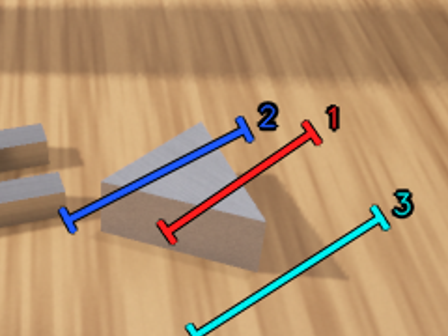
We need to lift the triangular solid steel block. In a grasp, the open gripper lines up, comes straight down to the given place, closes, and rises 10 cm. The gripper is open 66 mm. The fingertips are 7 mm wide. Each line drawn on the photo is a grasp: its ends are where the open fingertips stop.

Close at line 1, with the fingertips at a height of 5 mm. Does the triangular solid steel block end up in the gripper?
No
